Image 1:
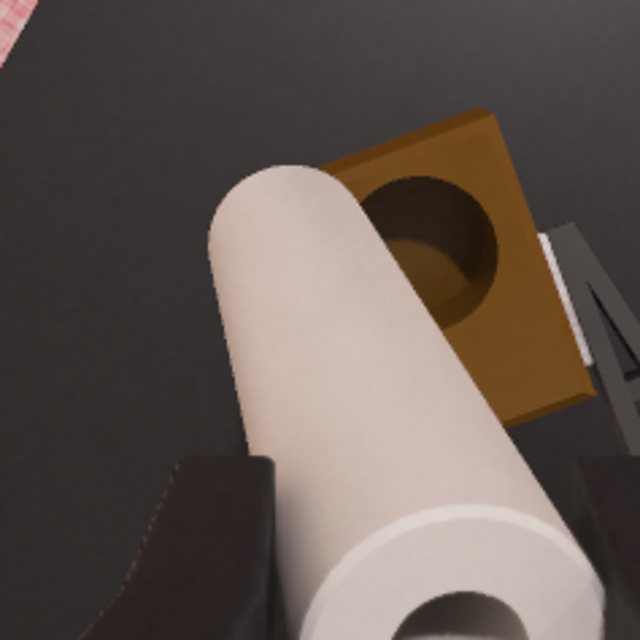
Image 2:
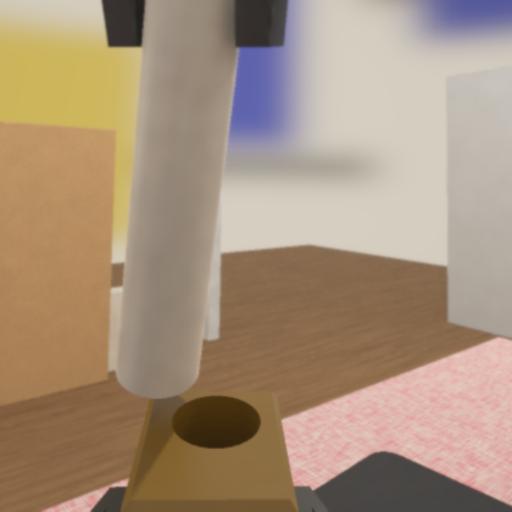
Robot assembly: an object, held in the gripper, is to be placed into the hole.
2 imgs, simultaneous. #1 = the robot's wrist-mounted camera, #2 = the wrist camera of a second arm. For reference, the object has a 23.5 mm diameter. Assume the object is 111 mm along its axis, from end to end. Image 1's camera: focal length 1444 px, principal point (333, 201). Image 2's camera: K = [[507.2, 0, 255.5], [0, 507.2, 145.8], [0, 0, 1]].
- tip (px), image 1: (288, 243)
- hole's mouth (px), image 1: (419, 255)
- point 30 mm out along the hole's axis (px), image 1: (432, 287)
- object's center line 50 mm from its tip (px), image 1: (338, 364)
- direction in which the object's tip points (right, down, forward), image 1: [-0.14, -0.24, 0.96]
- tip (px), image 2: (157, 369)
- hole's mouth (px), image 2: (216, 419)
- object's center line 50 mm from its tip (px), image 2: (174, 206)
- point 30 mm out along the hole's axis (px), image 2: (220, 312)
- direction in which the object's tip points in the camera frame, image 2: [-0.13, 0.96, 0.23]
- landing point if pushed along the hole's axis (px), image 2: (157, 399)
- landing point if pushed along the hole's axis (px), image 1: (290, 235)
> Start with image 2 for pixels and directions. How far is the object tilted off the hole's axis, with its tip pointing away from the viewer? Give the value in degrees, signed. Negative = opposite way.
+11
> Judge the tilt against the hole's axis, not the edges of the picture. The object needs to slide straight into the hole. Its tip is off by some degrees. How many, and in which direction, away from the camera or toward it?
11 degrees, away from the camera.
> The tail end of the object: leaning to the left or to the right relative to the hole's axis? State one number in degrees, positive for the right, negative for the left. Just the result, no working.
+4
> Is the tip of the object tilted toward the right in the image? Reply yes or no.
no
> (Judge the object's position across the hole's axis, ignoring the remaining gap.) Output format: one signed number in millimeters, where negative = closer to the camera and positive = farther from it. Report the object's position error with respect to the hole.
10.7
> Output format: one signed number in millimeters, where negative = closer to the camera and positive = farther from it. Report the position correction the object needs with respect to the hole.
-10.7
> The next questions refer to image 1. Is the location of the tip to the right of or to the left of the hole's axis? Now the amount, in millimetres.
left, 19.6 mm
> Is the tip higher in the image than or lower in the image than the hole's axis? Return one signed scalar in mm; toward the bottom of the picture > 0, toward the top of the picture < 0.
-3.0
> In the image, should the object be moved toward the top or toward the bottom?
Bottom
